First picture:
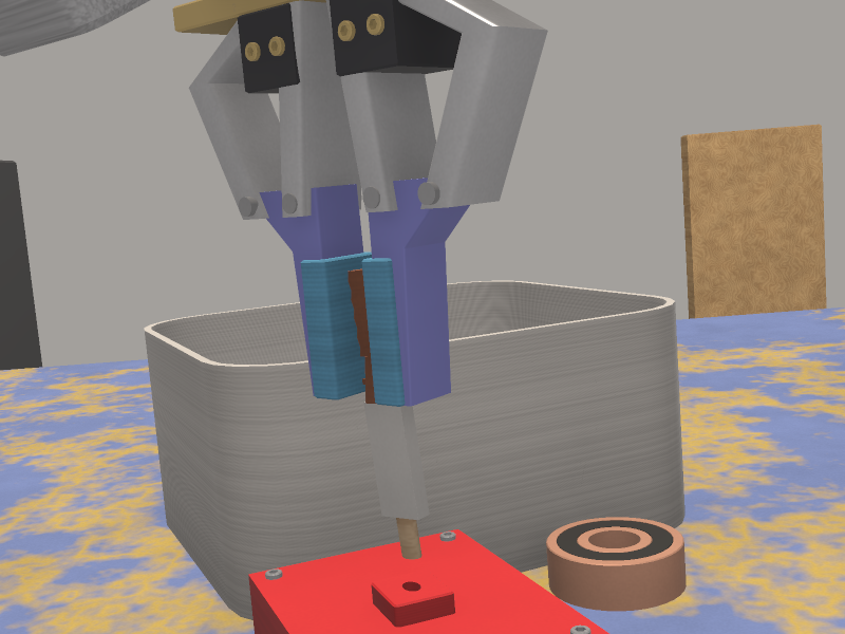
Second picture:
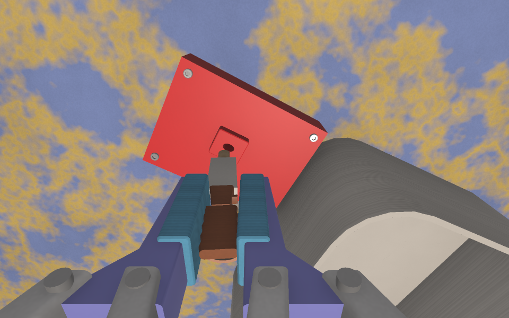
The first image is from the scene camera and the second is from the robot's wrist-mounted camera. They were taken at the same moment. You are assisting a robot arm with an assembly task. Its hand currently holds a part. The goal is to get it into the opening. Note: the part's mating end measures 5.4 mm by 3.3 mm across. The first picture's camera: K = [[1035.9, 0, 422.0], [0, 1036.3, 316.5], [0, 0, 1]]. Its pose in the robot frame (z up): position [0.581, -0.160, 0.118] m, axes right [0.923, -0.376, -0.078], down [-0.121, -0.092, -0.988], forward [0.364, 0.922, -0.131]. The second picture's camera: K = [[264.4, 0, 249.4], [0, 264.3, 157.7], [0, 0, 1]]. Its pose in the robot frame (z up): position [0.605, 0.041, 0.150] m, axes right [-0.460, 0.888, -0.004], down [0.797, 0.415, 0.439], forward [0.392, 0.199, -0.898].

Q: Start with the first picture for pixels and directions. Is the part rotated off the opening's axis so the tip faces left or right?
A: Right
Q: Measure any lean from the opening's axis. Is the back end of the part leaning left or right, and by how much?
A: Left, 4°
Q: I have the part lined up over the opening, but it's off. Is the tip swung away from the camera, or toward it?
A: Toward the camera.
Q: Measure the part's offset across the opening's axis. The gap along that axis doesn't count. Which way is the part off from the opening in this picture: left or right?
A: right
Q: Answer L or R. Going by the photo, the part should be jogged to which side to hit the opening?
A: L
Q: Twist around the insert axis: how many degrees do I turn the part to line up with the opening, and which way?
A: 27°, clockwise
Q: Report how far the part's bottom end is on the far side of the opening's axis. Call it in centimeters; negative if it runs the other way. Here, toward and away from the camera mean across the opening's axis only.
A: -0.15
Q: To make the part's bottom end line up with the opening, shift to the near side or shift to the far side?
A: Far side
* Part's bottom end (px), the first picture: [412, 556]
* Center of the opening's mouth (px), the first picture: [411, 586]
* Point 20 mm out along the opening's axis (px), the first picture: [404, 503]
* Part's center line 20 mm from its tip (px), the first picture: [398, 472]
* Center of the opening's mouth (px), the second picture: [228, 147]
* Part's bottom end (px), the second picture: [224, 152]
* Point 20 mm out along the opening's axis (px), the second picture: [225, 165]
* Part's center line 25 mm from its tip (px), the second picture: [222, 177]
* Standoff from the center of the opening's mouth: 0.77 cm
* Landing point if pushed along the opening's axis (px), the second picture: [225, 146]
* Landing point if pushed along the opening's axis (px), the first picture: [414, 588]
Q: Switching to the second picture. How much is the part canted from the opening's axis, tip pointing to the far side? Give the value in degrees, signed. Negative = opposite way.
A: +2
